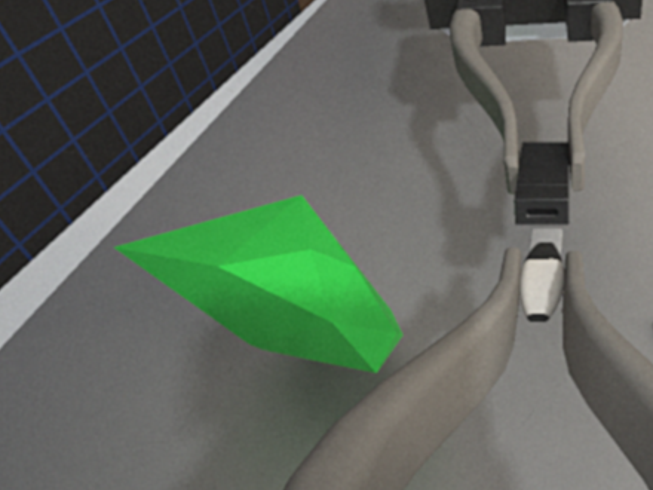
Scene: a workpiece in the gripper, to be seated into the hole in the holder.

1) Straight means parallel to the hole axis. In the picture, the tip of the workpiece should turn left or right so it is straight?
left
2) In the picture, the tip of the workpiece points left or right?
right
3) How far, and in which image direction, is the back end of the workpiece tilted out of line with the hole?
2° to the left
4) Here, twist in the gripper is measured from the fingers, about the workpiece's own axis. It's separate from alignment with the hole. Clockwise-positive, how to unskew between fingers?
+7°
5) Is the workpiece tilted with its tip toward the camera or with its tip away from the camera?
It's tilted 3° with its tip toward the camera.
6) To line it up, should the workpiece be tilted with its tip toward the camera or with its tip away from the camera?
Tilt it 3° with its tip away from the camera.
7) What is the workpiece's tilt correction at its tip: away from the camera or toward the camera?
The tip needs 3° away from the camera.
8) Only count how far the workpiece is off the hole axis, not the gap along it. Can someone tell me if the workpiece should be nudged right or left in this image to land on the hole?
It should be nudged left.
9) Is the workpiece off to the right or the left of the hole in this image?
The right
